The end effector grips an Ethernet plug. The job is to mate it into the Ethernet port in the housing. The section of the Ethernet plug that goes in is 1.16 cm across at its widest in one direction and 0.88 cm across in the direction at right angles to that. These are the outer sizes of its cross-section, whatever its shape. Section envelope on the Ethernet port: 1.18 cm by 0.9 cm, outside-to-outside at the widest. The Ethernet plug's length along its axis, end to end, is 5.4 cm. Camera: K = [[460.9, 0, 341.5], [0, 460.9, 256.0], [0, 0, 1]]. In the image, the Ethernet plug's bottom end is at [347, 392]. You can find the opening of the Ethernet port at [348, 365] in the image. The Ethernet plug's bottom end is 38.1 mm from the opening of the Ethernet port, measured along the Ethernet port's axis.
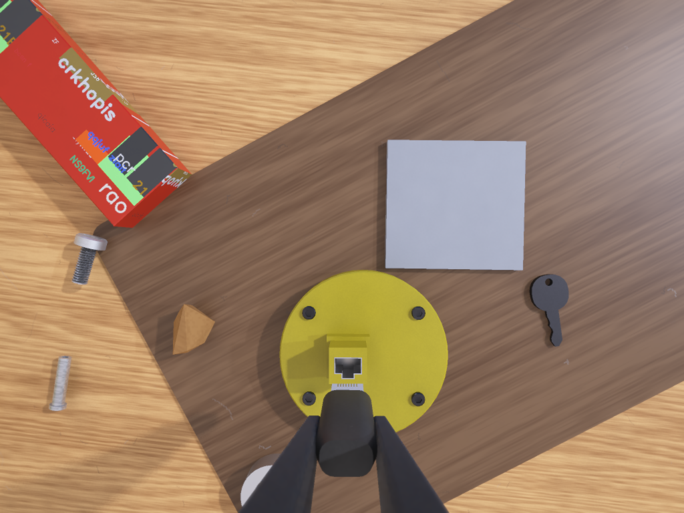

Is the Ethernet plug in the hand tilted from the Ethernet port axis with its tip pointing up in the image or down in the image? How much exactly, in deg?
0°
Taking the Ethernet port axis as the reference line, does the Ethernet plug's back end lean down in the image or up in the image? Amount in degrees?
0°
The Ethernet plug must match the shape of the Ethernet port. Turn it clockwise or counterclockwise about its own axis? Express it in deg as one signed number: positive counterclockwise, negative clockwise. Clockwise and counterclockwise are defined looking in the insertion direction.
0
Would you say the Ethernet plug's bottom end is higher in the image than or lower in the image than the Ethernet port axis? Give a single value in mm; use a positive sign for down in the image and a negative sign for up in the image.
0.1
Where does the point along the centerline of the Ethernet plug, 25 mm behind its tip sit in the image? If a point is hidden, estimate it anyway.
[346, 416]
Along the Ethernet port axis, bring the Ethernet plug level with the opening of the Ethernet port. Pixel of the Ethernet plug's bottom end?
[348, 365]
